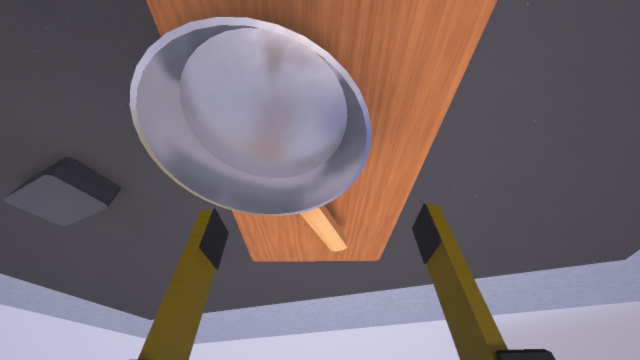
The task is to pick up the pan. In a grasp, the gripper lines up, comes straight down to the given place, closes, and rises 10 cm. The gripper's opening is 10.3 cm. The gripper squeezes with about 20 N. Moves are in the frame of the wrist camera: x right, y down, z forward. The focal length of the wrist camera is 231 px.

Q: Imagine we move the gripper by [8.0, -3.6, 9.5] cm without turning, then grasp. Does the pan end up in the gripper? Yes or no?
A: No

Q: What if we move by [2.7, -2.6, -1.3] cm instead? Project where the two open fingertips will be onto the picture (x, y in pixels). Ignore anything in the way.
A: [269, 171] and [486, 166]

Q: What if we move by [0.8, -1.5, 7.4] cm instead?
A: [268, 188] and [389, 185]
